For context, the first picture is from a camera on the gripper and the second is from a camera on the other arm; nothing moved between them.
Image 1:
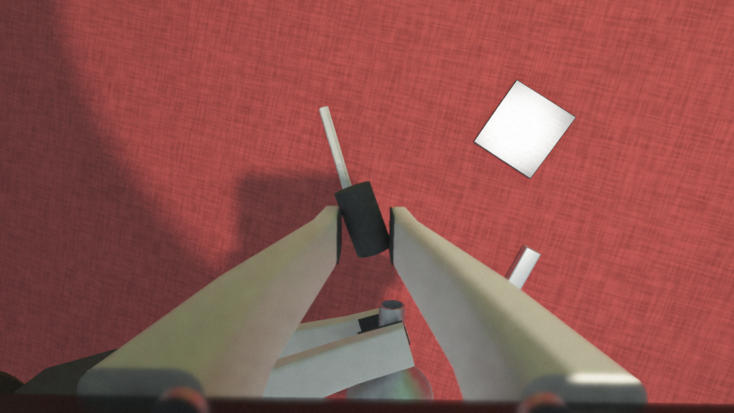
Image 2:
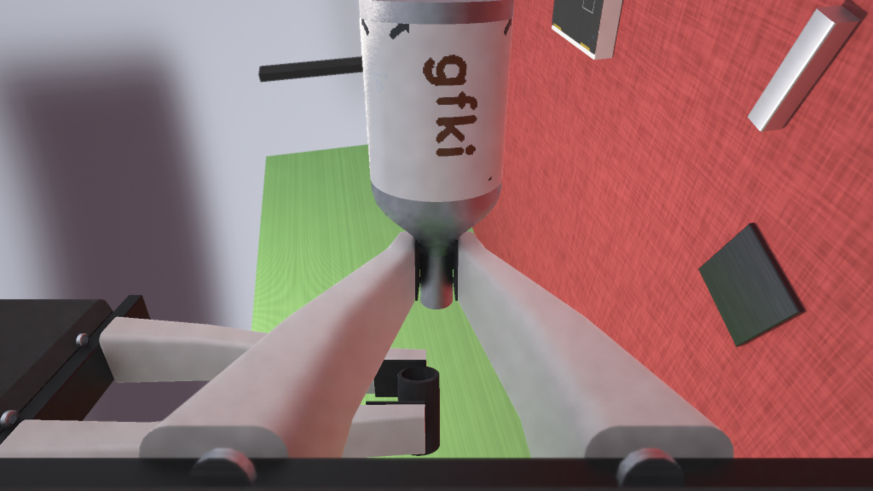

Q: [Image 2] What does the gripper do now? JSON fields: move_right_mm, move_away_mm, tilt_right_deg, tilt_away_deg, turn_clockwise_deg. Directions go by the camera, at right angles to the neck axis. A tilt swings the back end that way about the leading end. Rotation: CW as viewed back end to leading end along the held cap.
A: {"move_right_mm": 5.9, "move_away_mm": 7.2, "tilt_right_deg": 0, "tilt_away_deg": 20, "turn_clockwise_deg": 0}
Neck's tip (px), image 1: [392, 304]
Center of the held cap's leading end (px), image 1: [374, 250]
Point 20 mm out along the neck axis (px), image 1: [393, 254]
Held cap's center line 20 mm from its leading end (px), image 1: [356, 199]
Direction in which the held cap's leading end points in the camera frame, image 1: [0.33, 0.93, 0.17]
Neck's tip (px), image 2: [436, 300]
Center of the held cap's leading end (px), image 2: [418, 373]
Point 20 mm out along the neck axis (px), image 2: [436, 350]
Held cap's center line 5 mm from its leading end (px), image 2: [418, 388]
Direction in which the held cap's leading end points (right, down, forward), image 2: [-0.01, -0.99, -0.15]
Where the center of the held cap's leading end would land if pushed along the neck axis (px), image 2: [417, 314]
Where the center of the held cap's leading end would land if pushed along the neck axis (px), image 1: [373, 310]
